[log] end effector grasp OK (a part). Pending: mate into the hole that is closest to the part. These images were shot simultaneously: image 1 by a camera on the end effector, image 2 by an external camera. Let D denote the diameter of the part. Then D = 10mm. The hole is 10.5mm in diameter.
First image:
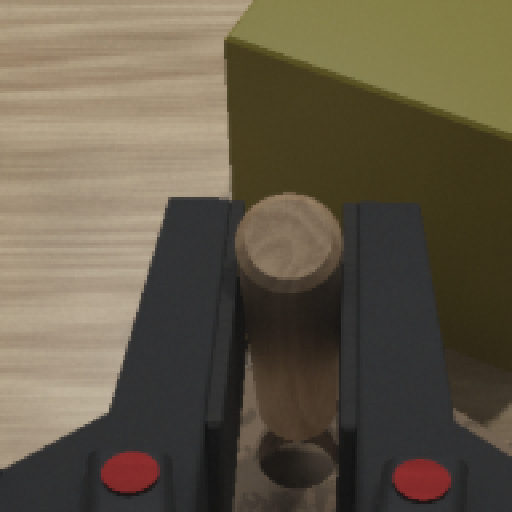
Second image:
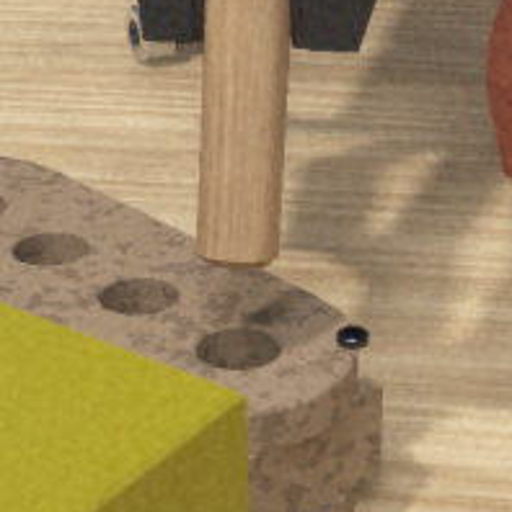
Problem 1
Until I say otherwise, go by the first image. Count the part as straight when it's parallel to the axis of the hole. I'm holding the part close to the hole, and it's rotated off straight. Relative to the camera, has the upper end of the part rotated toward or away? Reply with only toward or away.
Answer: toward

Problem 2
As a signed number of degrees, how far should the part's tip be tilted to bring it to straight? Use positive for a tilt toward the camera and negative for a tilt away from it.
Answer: +17°
